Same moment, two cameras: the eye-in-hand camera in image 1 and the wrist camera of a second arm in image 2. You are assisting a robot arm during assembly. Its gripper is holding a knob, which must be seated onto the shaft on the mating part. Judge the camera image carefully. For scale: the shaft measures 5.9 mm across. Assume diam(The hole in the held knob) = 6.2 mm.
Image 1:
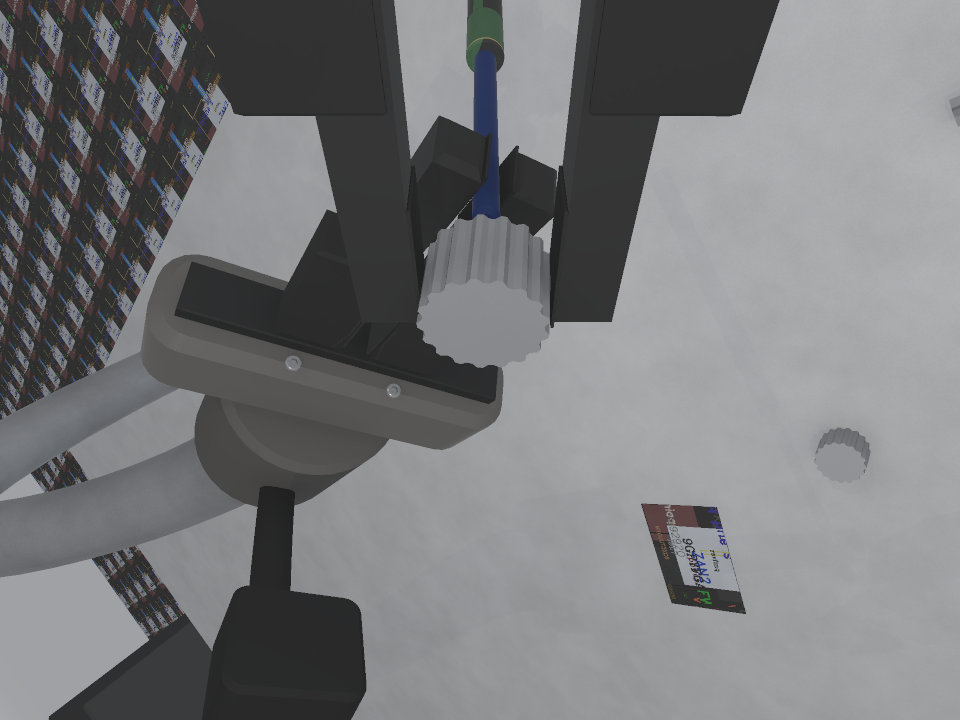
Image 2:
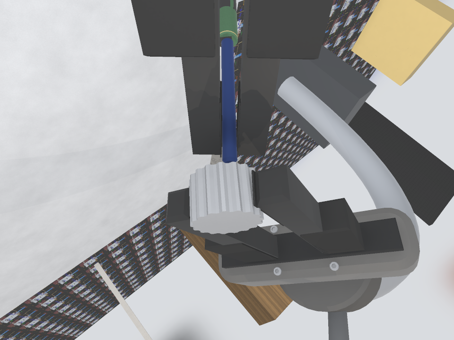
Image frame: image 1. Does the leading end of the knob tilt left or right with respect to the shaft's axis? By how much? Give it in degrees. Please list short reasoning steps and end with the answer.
Leading end at (488,263)
10 mm back along its center line: (485,298)
If it were straight, that would be at (489,299)
The difference has a component of 3.4 px left
At about 5.13 px/mm, that's 3.4 / 5.13 = 0.7 mm
Its tail end leans asin(0.7 / 10) = 4° that way, so its leading end points right
Final answer: right, 4°

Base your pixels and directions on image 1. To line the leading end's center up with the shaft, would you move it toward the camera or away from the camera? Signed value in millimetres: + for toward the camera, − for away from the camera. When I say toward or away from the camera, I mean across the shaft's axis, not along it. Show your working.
Image 1: leading end at (488,263), shaft at (486,220)
Image 2: leading end at (223,178), shaft at (229,162)
Let g be the gap along the axis, d the offset away from image 1's camera, and s the offset to the right in image 1
s ≈ 0.4 mm
In image 1 it looks 8.6 mm out along the axis: 0.64 g + 0.77 d = 8.6
In image 2 it looks 5.6 mm out along the axis: 0.89 g - 0.4 d + 0.22 s = 5.6
Solving: g = 8.2 mm, d = 4.4 mm
Final answer: 4.4
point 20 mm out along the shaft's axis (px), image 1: (486,290)
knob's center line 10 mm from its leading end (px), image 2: (225,203)
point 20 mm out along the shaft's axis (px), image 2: (230,211)
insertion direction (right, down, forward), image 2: [-0.02, -0.90, 0.44]
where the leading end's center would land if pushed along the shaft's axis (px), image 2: (223,158)
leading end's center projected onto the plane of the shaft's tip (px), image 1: (488,236)
